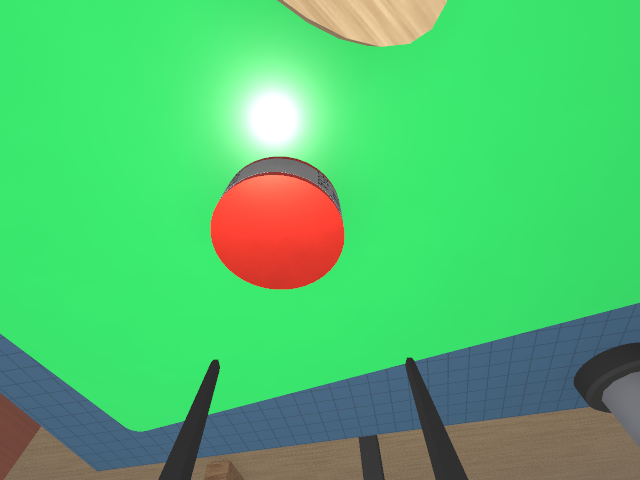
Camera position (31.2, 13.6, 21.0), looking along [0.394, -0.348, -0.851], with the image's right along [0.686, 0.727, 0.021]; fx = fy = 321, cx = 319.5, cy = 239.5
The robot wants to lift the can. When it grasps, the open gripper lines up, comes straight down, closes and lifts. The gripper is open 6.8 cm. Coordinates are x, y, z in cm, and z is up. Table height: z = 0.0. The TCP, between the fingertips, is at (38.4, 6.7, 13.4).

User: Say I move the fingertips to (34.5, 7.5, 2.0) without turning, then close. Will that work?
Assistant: No.

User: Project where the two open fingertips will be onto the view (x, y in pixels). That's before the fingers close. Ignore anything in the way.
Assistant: (221, 168) and (333, 168)

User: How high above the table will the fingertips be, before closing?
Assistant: 2.0 cm

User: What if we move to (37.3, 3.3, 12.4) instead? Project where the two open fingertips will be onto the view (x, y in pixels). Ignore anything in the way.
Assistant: (153, 369) and (318, 367)

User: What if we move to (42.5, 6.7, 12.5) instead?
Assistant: (301, 389) and (455, 387)

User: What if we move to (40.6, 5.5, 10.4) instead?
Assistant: (256, 342) and (395, 340)

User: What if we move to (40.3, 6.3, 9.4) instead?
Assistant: (265, 316) and (400, 314)

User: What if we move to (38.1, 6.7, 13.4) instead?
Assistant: (213, 360) and (401, 357)

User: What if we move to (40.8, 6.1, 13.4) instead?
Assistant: (258, 397) and (427, 395)

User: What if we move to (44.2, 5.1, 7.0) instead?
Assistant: (304, 329) and (412, 328)
